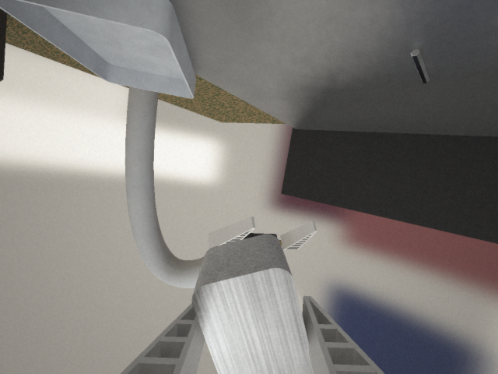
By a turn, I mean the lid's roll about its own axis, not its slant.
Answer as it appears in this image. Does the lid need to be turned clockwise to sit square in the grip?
Yes
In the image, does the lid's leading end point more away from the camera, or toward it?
Away
